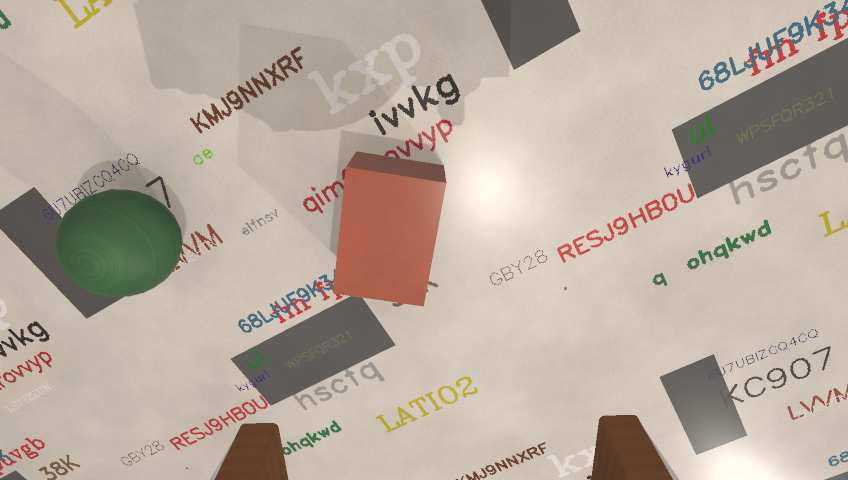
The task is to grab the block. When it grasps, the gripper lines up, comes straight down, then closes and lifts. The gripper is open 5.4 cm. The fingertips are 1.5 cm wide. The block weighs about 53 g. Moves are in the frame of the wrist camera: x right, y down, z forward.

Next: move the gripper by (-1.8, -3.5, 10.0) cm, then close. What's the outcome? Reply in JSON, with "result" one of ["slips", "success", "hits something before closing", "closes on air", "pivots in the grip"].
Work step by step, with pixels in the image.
Open fingertips: (313, 249) and (453, 245)
Their height above the table: 3.4 cm
Way in: clear.
Between the pads: nothing. They close 0.5 cm short of it.
Answer: {"result": "closes on air"}
